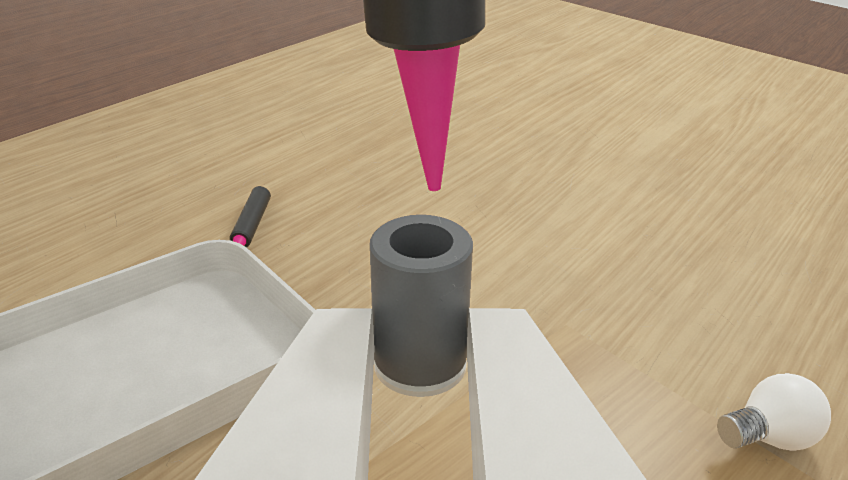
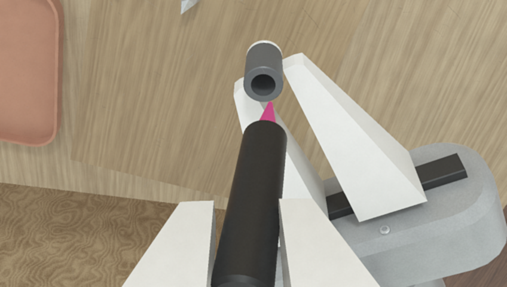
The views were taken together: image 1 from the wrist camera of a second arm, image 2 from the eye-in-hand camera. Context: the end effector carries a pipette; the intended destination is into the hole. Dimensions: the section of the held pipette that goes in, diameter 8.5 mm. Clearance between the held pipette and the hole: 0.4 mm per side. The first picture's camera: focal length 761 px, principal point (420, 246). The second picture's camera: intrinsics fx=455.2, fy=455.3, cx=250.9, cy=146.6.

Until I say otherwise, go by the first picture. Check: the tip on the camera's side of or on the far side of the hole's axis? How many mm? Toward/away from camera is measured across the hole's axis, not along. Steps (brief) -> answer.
The first picture: tip at (434, 188), hole at (421, 240)
The second picture: tip at (270, 103), hole at (263, 85)
Let g be the gap along the axis, d the offset away from the first picture's camera, and s the offset to the right in the first picture
s ≈ 1.7 mm
In the first picture it looks 7.0 mm out along the axis: 0.83 g + 0.55 d - 0.01 s = 7.0
In the second picture it looks 6.4 mm out along the axis: 0.48 g - 0.78 d - 0.41 s = 6.4
Solving: g = 10.3 mm, d = -2.8 mm
Final answer: camera's side, 2.8 mm
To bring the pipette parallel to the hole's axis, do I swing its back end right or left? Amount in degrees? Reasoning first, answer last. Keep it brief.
Tip at (434, 188)
20 mm back along its center line: (426, 41)
If it were straight, that would be at (437, 42)
The difference has a component of 11.0 px left
At about 8.35 px/mm, that's 11.0 / 8.35 = 1.3 mm
Its back end leans asin(1.3 / 20) = 4° that way, so its tip points right
Final answer: right, 4 degrees
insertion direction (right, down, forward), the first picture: [-0.01, 0.83, 0.56]
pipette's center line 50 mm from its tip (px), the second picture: (255, 199)
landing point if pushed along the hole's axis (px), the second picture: (270, 89)
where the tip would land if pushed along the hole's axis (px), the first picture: (433, 251)
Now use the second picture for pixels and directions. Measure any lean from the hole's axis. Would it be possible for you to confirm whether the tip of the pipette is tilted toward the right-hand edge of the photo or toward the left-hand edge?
It is tilted toward the right-hand edge.
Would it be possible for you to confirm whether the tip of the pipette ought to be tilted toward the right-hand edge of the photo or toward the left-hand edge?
It ought to be tilted toward the left-hand edge.
